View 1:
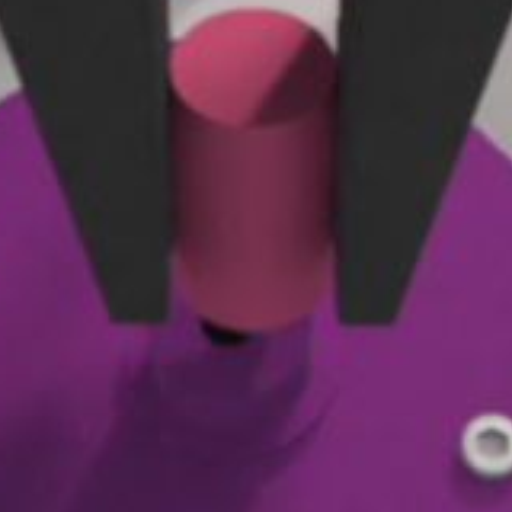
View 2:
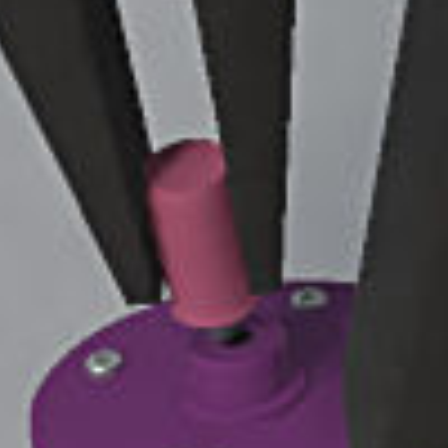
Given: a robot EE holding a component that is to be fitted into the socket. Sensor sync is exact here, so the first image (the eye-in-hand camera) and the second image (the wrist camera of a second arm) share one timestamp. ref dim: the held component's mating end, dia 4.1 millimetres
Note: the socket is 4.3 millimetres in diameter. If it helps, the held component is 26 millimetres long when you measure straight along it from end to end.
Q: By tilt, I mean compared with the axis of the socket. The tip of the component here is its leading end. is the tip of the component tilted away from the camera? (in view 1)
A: no
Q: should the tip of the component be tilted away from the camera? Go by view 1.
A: yes
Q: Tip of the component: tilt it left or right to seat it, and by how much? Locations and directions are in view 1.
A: Right by 4°
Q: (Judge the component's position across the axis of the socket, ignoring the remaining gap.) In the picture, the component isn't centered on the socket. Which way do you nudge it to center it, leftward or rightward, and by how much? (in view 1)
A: Leftward, 1.8 mm
